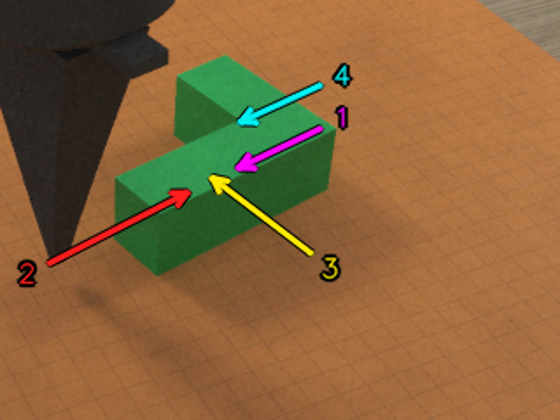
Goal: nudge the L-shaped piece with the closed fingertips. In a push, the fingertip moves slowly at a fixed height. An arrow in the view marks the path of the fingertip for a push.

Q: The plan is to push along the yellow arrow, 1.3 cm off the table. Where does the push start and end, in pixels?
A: From (311, 253) to (212, 178)

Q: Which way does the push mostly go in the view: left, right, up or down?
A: left

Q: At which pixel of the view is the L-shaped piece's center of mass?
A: (227, 162)

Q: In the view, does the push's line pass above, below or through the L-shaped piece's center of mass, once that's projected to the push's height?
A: Below it

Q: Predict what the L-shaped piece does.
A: It slides, and turns clockwise by about 10° (seen from above).
